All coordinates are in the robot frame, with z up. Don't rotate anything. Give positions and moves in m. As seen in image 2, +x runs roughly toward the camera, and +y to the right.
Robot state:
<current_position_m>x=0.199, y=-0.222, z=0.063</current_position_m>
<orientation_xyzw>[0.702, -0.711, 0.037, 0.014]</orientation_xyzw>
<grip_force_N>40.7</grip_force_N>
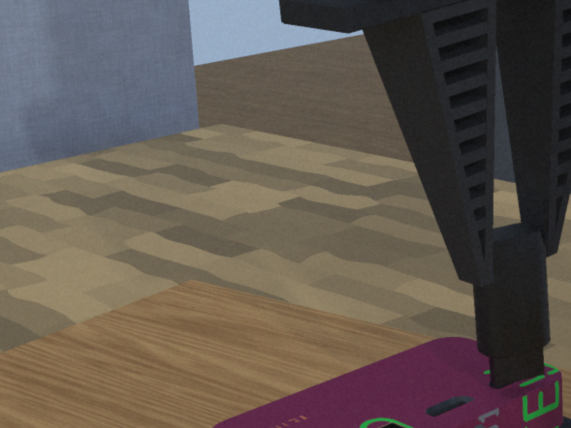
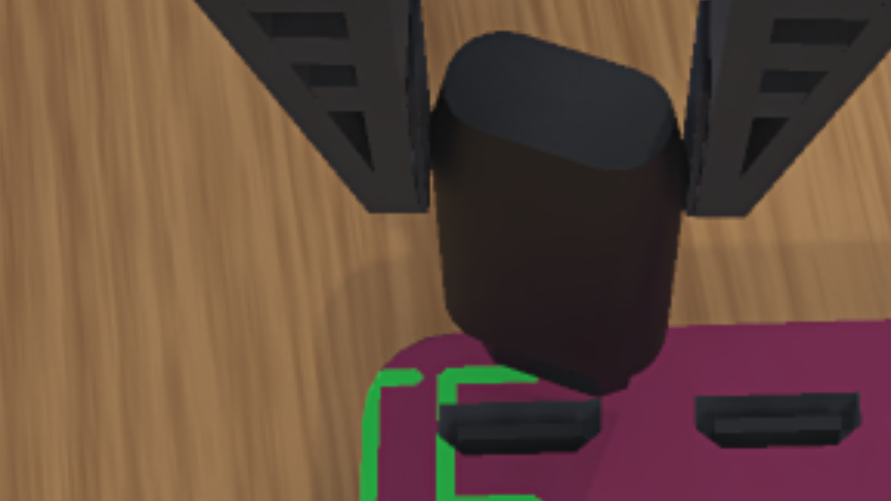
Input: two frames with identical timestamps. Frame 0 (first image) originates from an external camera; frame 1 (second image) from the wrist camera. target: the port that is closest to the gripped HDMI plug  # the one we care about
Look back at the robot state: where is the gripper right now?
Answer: x=0.199, y=-0.222, z=0.063
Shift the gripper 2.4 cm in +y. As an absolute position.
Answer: x=0.199, y=-0.198, z=0.063
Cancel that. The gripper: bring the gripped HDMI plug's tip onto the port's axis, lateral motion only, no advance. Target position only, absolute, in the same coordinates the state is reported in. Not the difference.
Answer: x=0.204, y=-0.225, z=0.063
